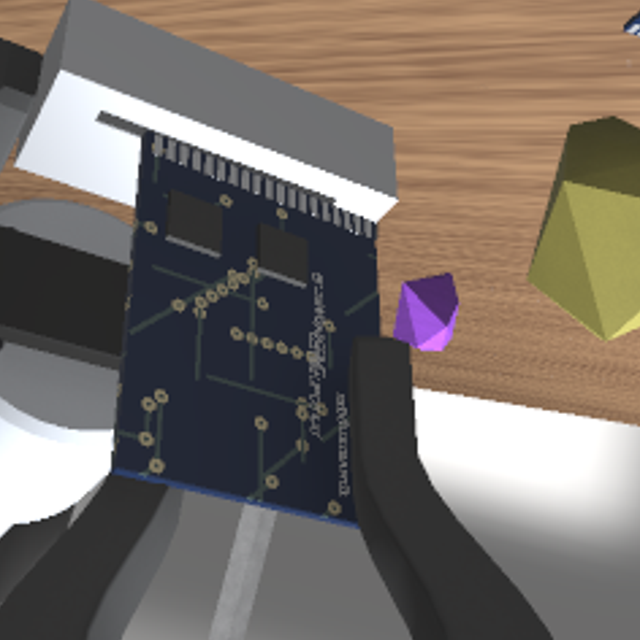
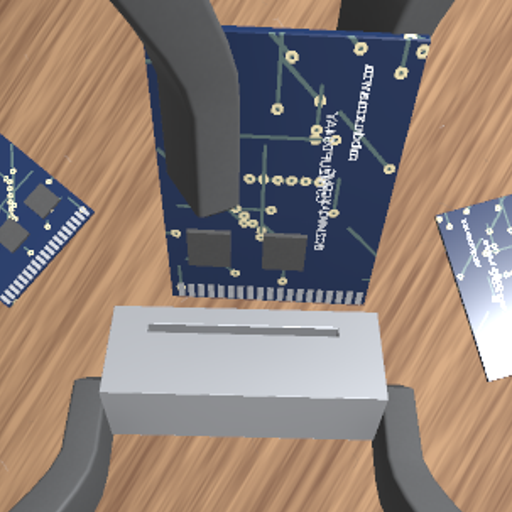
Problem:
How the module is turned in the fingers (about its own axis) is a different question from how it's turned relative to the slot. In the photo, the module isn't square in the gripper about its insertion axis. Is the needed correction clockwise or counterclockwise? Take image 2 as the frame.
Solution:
Counterclockwise
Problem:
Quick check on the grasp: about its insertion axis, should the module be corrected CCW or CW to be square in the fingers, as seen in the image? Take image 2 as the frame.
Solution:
CCW
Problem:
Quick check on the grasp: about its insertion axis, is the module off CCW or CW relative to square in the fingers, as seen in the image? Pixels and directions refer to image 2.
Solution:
CW
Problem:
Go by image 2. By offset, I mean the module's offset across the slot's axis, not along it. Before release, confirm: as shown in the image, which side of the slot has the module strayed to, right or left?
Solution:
Right
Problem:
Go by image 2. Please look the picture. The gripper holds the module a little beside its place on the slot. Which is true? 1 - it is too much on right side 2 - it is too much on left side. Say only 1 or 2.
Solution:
1
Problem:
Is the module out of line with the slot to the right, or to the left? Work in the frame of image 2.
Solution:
right
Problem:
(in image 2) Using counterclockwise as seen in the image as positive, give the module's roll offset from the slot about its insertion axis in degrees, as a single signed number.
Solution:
-2
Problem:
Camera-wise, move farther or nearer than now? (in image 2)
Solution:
Nearer
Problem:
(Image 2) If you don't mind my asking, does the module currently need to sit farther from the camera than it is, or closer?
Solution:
closer
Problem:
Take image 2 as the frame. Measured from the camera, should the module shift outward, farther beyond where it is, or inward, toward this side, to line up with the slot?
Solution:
Inward
